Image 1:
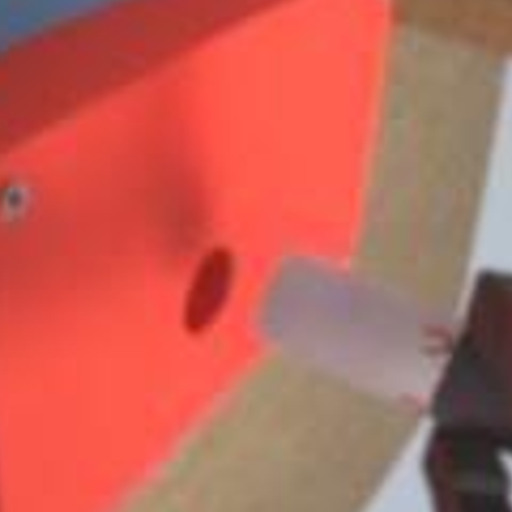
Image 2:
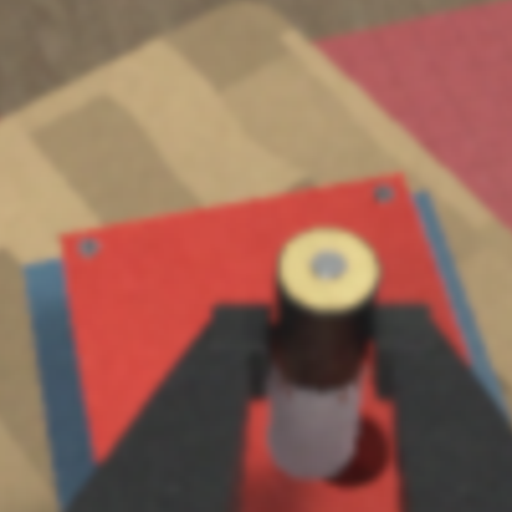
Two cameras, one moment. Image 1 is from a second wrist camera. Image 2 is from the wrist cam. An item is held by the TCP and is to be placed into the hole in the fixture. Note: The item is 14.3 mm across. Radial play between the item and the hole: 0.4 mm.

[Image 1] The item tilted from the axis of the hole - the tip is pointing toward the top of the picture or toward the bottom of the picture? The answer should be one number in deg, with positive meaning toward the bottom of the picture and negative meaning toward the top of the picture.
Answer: -2.5

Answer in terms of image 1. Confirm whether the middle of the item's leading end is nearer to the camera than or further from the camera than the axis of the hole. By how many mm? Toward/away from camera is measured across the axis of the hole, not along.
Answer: 8.2 mm nearer

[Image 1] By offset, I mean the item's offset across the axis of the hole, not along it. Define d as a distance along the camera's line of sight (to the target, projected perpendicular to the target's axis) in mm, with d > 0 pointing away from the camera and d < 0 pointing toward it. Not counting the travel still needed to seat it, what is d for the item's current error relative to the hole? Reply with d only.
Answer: -8.2

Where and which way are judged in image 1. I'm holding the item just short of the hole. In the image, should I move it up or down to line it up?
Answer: down
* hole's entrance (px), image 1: (211, 291)
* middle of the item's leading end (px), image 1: (277, 292)
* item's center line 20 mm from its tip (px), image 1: (398, 348)
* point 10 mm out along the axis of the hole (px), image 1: (265, 313)
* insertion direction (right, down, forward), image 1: [-0.84, -0.34, 0.42]
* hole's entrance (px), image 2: (347, 449)
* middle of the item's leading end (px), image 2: (309, 442)
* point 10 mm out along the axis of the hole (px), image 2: (349, 422)
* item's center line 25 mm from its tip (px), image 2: (318, 364)
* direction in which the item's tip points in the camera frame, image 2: [-0.06, 0.55, 0.83]
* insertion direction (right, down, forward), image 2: [-0.01, 0.56, 0.83]
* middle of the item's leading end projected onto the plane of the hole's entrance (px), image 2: (309, 478)
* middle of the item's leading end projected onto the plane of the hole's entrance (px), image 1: (200, 261)
